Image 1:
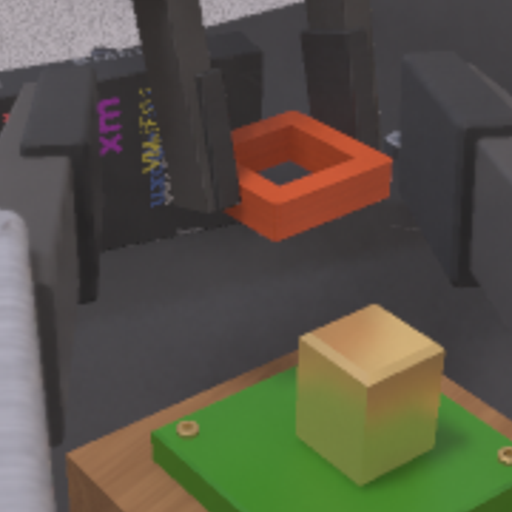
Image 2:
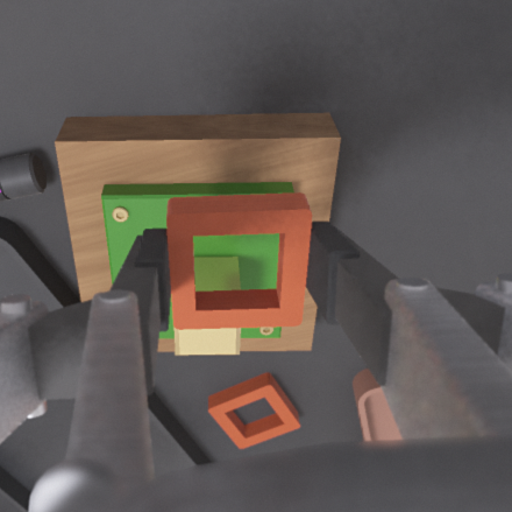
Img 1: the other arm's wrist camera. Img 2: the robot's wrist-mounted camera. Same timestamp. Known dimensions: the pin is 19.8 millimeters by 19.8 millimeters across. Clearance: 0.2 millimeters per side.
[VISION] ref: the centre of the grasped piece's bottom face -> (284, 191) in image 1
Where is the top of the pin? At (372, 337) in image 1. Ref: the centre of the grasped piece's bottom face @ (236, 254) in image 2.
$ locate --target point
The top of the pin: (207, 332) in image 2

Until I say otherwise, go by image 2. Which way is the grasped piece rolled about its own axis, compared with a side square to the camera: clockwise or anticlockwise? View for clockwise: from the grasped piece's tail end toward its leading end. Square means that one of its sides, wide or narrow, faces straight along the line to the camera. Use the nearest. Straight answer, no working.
clockwise

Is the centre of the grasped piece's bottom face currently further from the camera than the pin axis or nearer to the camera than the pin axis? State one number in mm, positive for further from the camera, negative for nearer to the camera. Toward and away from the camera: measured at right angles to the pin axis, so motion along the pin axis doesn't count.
-35.4

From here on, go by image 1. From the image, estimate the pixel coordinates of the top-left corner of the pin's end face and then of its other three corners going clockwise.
(309, 332), (375, 303), (435, 342), (368, 374)

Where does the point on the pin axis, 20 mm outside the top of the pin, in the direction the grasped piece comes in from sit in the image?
(378, 249)

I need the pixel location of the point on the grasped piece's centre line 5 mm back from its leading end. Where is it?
(285, 169)

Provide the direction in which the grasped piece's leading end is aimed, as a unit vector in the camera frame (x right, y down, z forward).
[0.03, 0.84, 0.54]

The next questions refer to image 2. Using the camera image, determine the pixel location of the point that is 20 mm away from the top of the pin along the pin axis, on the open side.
(208, 379)

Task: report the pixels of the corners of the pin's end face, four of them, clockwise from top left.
(177, 310), (236, 309), (235, 354), (179, 354)

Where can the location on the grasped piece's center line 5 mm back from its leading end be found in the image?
(237, 266)

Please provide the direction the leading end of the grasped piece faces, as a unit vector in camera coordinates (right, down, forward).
[0.00, -0.62, 0.78]

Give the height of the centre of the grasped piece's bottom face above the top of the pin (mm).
14.2 mm

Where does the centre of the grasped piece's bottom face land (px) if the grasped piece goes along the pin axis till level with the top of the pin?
(233, 225)

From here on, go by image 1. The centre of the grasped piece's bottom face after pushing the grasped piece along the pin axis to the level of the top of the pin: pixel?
(282, 249)
